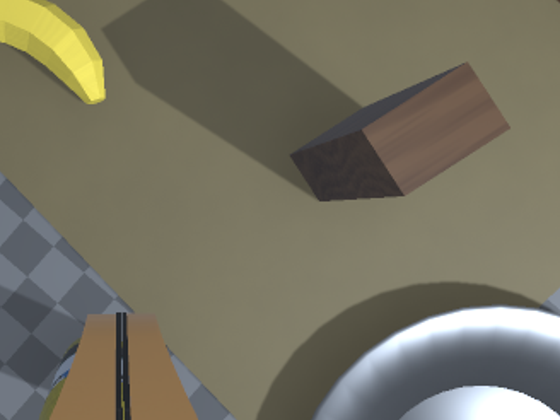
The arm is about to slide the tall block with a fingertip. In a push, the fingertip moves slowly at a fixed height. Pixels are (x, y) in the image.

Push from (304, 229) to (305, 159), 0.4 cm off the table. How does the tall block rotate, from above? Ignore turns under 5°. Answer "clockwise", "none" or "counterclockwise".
clockwise
